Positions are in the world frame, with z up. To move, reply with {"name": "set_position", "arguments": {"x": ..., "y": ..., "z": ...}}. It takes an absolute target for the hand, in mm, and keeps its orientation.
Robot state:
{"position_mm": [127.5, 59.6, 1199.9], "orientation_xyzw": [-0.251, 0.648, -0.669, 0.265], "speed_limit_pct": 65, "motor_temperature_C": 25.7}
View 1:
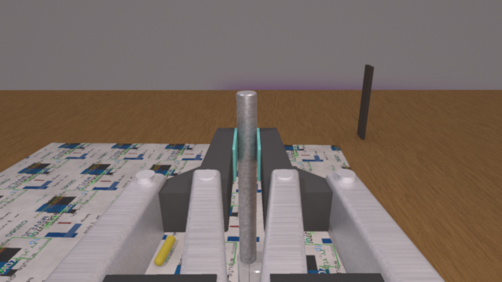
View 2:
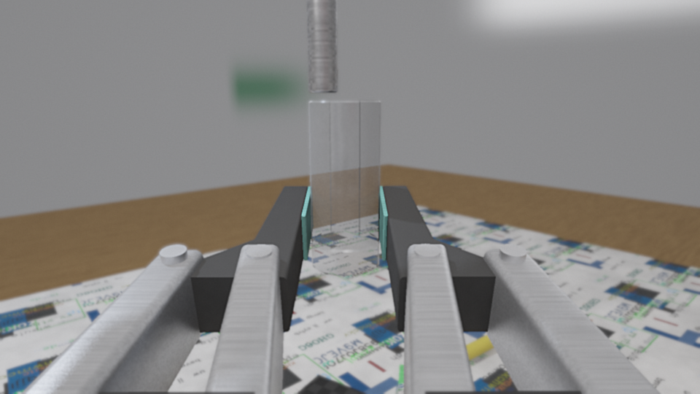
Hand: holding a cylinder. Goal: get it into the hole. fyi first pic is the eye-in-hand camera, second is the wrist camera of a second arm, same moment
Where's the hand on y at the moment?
59.6 mm
